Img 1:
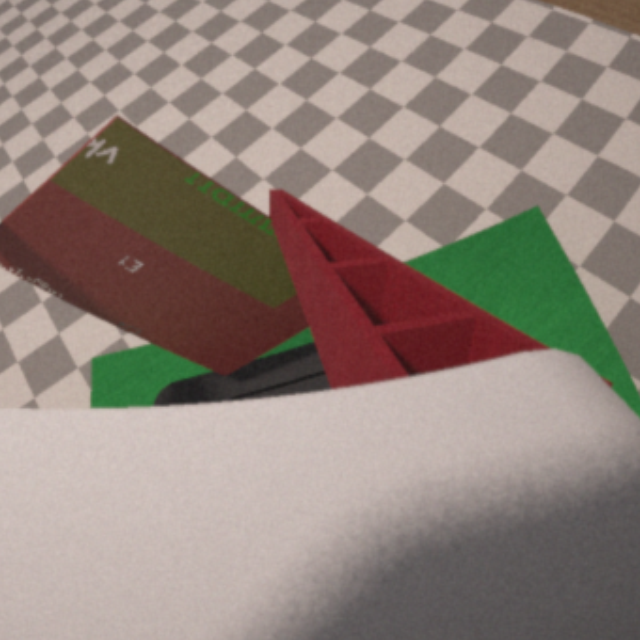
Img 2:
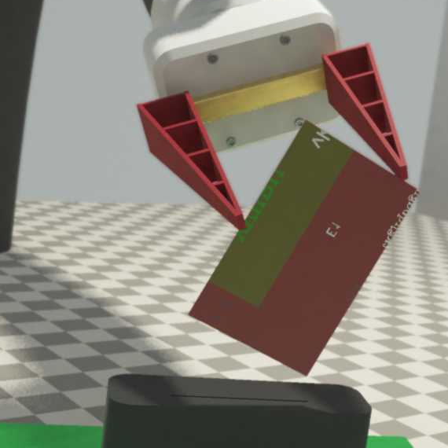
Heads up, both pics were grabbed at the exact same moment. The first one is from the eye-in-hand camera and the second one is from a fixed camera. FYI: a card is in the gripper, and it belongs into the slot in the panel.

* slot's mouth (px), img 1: (316, 374)
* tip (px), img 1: (296, 334)
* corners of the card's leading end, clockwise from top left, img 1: (228, 371), (369, 285), (370, 288), (229, 374)
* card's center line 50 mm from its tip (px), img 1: (160, 263)
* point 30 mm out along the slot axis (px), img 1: (289, 329)
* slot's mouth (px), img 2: (240, 398)
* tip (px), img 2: (248, 346)
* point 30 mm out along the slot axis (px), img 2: (250, 324)
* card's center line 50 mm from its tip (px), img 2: (315, 235)
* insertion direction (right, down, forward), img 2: [-0.14, 0.98, 0.13]
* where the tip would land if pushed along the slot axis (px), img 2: (241, 401)
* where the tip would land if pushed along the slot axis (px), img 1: (315, 366)
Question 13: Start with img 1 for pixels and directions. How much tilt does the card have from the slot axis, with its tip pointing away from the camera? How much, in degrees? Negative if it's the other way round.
-9
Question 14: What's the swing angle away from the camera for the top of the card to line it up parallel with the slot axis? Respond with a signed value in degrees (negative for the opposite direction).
-9
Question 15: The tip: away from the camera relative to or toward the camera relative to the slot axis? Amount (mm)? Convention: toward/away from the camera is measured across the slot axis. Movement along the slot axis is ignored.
away, 3 mm
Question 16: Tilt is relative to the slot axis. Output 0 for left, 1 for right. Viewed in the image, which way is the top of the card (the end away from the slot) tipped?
0
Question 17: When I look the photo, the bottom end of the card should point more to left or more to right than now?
left
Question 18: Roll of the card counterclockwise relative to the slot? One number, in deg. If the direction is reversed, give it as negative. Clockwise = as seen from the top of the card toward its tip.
0
